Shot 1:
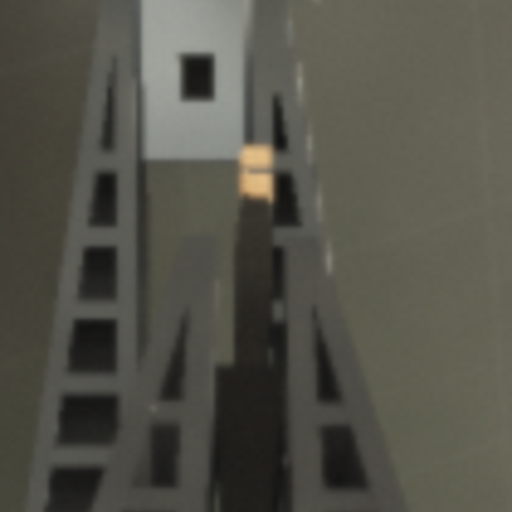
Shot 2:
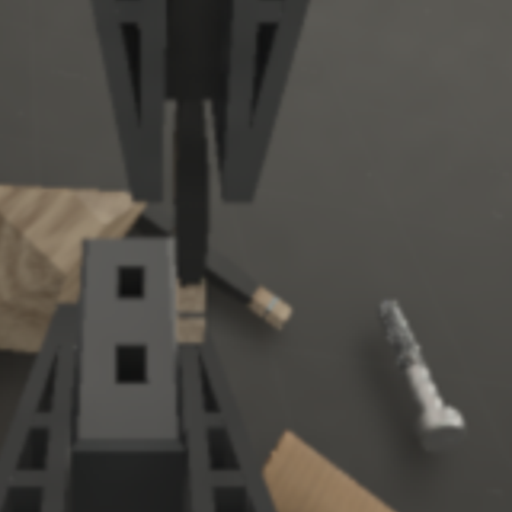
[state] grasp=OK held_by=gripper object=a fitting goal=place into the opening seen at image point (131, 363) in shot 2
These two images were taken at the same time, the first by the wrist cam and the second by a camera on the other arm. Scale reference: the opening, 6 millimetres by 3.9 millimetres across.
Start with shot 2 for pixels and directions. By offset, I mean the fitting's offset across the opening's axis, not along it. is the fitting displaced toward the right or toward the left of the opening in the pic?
toward the right
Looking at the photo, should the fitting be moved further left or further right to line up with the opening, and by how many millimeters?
Further left, 7.2 mm
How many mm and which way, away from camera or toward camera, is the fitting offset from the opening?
4.1 mm toward the camera.
